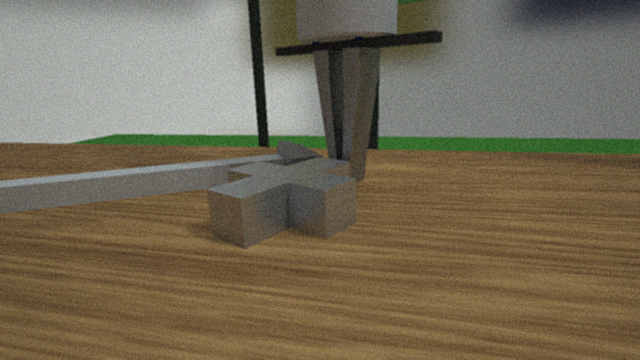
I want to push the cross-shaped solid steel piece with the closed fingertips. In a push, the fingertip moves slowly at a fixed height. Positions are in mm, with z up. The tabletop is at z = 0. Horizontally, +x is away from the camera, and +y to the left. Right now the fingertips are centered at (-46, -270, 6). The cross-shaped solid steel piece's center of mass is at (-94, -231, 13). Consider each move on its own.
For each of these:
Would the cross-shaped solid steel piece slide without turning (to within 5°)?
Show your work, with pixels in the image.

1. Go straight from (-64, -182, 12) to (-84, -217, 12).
Center of mass: (288, 194)
Path: (220, 184) to (267, 192)
Looking along the push, its line passes 1 mm left of the center of mass.
That leaves almost no lever to turn it.
Answer: Yes

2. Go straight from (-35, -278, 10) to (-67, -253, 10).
Center of mass: (288, 194)
Path: (358, 172) to (325, 185)
The line of the push goes through the center of mass.
That leaves almost no lever to turn it.
Answer: Yes

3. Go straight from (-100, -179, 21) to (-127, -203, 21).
Center of mass: (288, 194)
Path: (197, 186) to (226, 201)
Looking along the push, its line passes 43 mm right of the center of mass.
Pushing on the right turns it counterclockwise.
Answer: No
